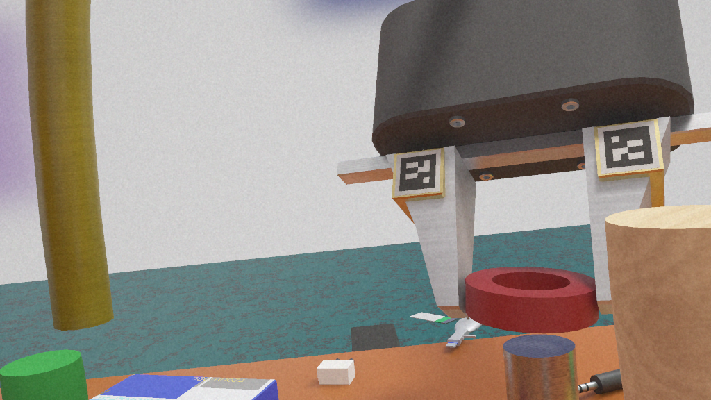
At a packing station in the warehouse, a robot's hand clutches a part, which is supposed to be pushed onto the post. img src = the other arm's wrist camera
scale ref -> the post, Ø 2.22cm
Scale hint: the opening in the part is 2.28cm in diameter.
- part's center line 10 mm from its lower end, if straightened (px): [527, 281]
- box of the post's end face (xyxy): [503, 334, 575, 357]
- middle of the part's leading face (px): [530, 313]
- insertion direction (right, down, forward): [0.10, 0.99, 0.10]

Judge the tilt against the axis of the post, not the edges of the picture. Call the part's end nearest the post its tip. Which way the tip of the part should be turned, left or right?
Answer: It should be turned to the right.

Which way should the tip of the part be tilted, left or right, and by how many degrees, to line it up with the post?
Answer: Right, 4 degrees
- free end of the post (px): [538, 345]
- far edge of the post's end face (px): [537, 334]
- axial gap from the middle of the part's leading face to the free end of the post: 1.33 cm
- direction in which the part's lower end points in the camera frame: [0.02, 0.99, 0.12]
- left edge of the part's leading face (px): [465, 310]

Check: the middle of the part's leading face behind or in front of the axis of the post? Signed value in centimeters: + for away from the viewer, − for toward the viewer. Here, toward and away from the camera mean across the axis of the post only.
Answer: -0.96

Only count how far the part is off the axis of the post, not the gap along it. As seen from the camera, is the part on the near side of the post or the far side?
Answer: near
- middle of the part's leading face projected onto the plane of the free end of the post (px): [533, 356]
